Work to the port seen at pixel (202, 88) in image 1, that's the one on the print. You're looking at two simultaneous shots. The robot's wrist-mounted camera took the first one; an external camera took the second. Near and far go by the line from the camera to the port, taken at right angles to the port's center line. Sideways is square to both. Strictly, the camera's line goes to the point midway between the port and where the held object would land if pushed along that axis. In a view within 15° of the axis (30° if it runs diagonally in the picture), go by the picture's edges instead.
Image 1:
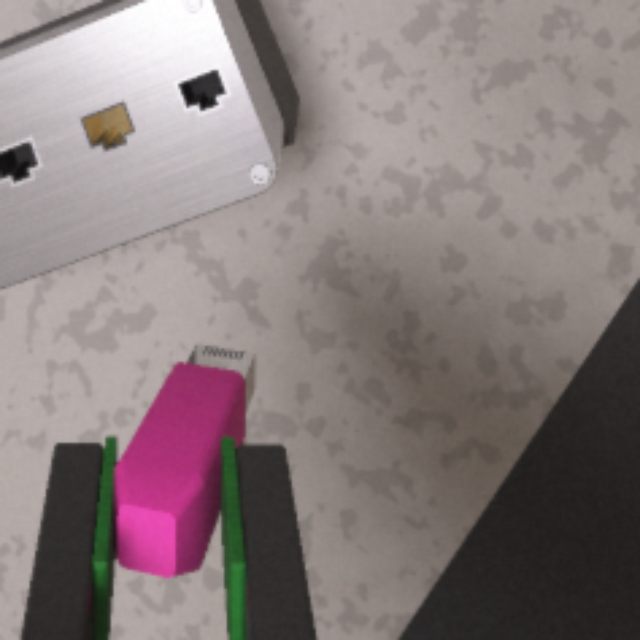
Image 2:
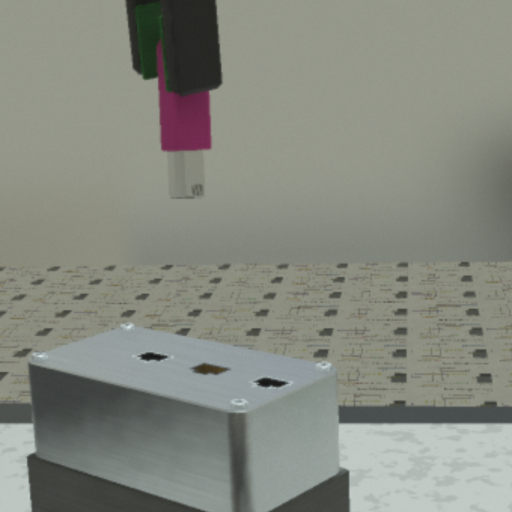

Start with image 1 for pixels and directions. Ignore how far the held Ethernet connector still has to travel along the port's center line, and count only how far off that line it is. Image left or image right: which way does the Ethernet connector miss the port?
Image right
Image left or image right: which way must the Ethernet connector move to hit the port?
Image left
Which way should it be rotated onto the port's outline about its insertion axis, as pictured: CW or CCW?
CCW
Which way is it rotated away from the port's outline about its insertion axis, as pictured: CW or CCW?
CW
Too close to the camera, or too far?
Too far.
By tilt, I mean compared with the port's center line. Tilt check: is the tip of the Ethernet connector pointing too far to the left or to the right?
right
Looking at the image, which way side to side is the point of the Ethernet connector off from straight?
Right
